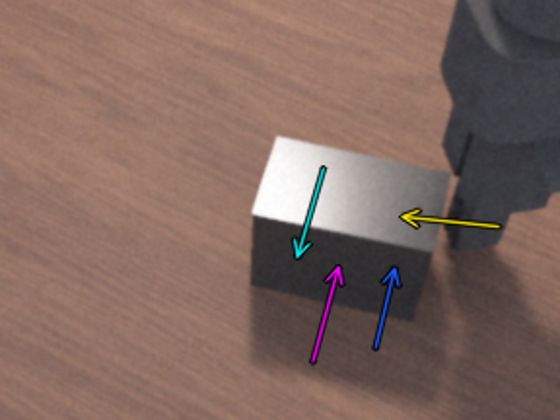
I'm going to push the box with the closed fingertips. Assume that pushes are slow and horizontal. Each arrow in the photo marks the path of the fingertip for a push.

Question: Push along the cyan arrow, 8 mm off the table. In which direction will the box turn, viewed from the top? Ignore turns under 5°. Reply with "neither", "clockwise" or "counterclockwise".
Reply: counterclockwise
